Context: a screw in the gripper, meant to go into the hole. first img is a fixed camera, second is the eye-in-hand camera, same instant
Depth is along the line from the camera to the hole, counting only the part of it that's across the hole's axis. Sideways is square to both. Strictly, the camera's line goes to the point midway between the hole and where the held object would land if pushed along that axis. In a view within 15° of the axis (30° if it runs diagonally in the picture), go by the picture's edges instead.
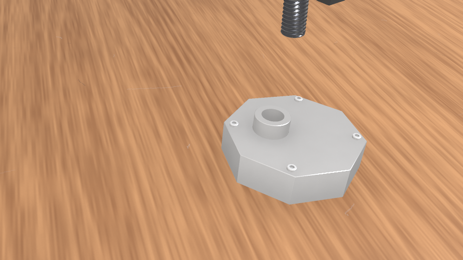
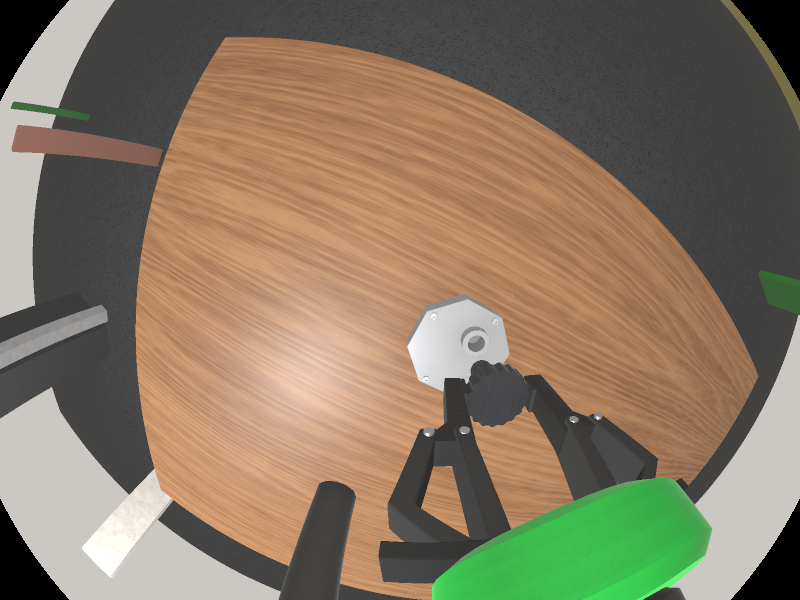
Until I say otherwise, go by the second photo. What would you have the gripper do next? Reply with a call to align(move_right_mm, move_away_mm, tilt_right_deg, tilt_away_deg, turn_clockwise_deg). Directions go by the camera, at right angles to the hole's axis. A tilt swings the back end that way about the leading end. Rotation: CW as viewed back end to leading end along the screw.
align(6.0, 14.0, -4, 2, 0)

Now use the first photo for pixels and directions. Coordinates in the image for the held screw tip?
[292, 33]

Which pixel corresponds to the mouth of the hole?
[272, 115]

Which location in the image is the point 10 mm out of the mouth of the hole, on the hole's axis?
[274, 103]

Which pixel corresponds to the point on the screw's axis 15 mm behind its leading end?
[295, 10]

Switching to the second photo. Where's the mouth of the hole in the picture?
[476, 343]

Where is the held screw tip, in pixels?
[480, 369]

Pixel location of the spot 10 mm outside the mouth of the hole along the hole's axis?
[478, 347]

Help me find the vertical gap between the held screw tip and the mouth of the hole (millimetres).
73.0 mm

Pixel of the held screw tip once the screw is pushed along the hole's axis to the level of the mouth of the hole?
[465, 334]

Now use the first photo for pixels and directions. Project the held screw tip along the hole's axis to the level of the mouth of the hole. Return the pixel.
[276, 126]

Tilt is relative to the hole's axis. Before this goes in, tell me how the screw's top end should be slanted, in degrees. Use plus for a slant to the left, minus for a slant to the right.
-4°
